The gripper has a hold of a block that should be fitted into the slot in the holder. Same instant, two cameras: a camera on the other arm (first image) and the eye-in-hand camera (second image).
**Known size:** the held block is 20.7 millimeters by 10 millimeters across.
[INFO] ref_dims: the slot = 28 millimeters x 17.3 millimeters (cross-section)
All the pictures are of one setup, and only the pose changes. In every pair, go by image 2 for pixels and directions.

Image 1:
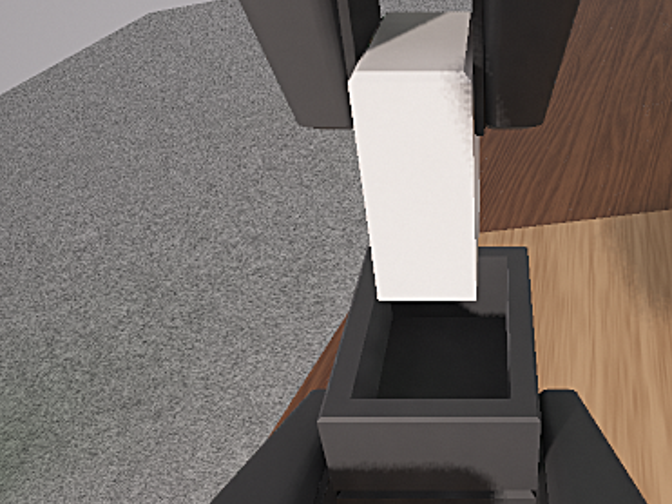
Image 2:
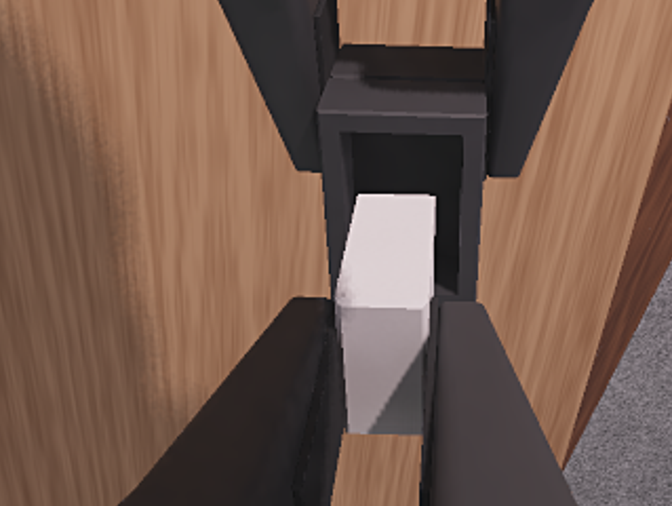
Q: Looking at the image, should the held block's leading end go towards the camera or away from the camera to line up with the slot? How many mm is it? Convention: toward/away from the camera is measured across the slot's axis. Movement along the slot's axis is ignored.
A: 0.0 mm

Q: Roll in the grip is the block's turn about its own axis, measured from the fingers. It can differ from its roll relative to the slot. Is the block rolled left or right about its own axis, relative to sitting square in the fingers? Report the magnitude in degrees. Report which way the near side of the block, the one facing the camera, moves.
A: 0 deg
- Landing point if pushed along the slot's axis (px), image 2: (402, 219)

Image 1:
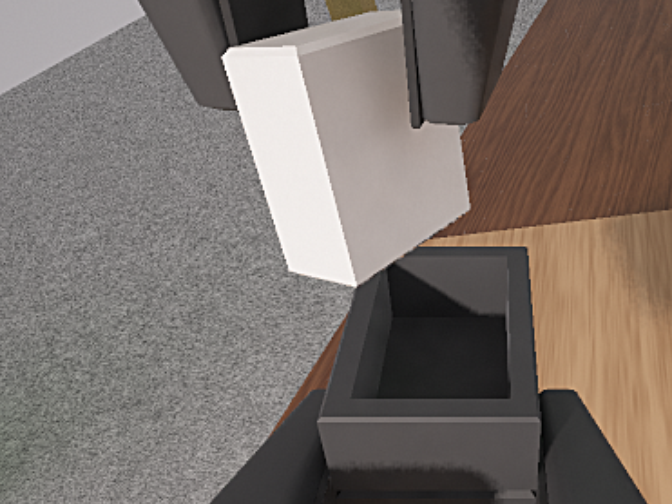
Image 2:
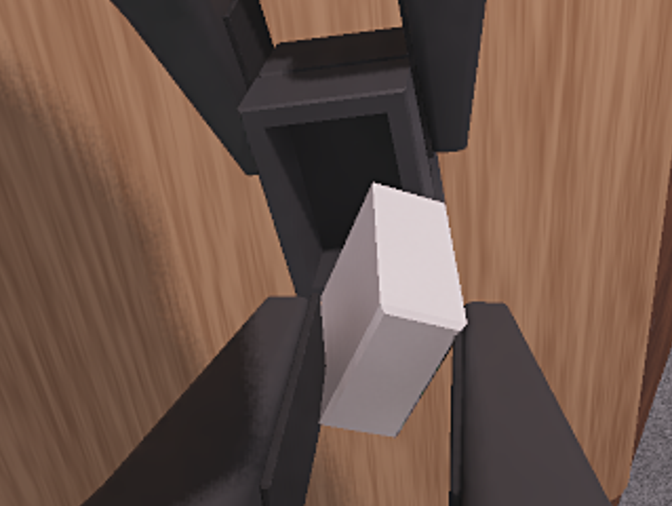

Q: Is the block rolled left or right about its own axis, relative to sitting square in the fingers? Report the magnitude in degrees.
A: Right, 23 deg
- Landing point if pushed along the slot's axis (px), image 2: (386, 210)

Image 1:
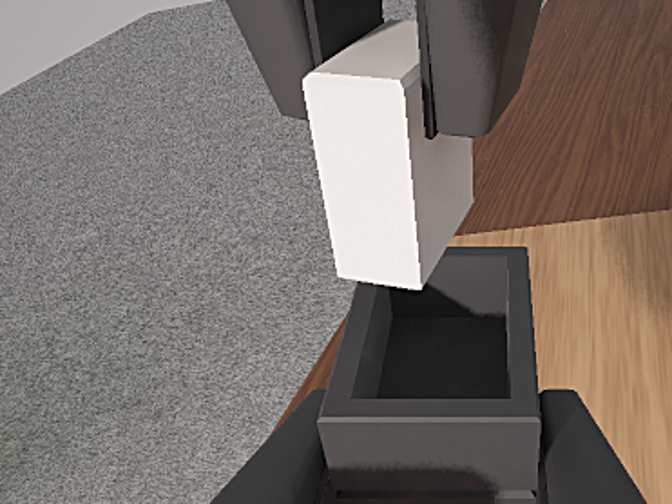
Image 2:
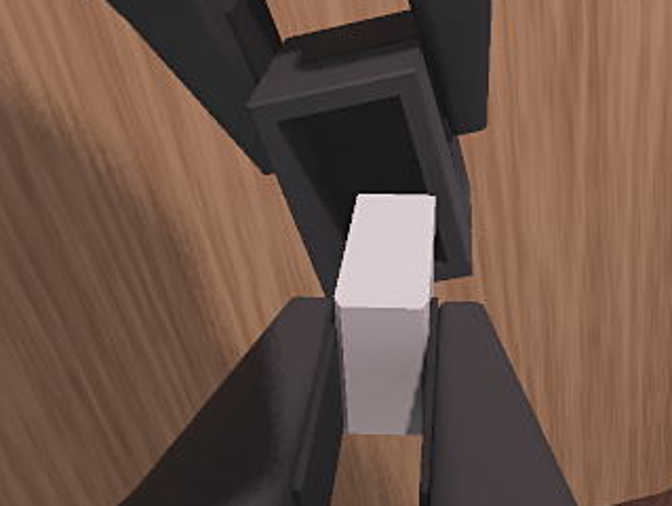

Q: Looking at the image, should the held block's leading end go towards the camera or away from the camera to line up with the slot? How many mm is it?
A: Towards, 4.1 mm

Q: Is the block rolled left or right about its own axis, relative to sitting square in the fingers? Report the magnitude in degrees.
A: 0 deg
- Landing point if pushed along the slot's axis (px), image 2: (401, 227)

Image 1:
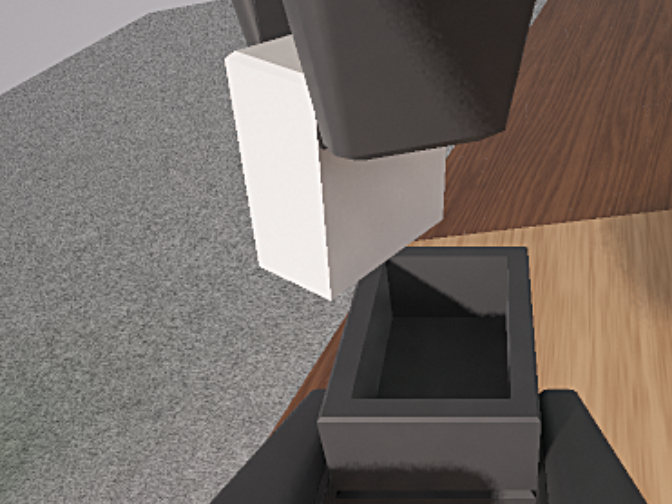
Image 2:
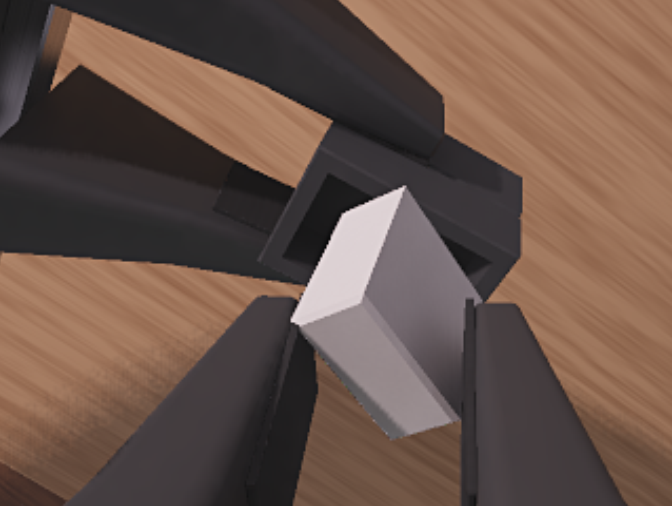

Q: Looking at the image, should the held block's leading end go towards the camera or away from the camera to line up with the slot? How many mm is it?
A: Away, 8.4 mm

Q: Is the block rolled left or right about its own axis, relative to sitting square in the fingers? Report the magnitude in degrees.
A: Left, 32 deg
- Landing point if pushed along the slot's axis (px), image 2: (424, 221)

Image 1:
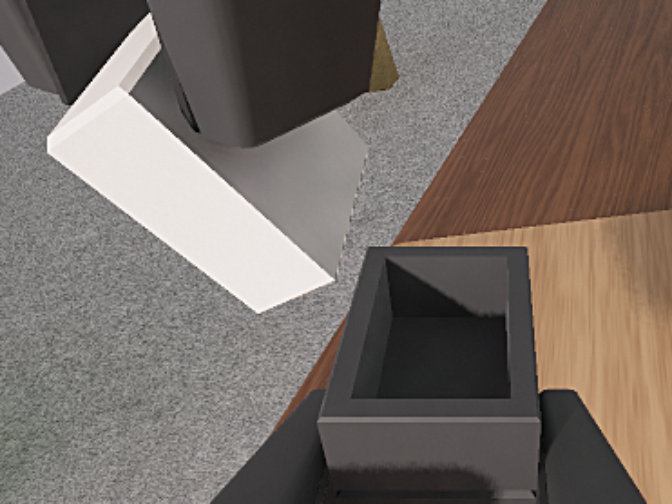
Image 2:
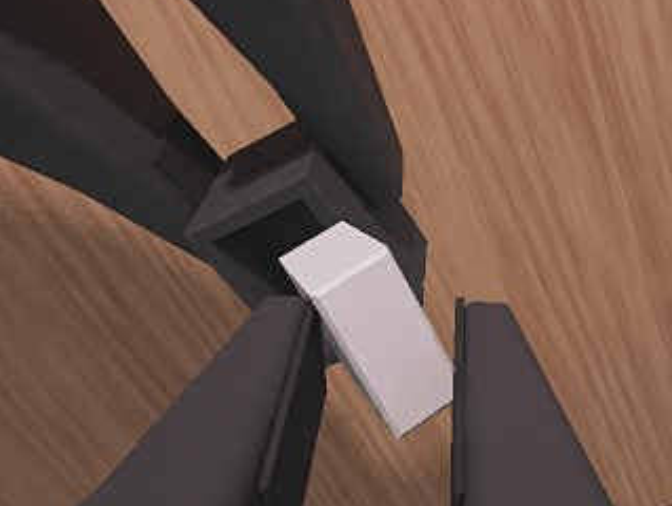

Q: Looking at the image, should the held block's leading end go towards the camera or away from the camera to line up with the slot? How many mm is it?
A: Away, 10.3 mm

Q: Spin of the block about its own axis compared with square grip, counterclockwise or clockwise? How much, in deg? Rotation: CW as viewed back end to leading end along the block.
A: Counterclockwise, 30 deg
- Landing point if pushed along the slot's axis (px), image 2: (358, 243)
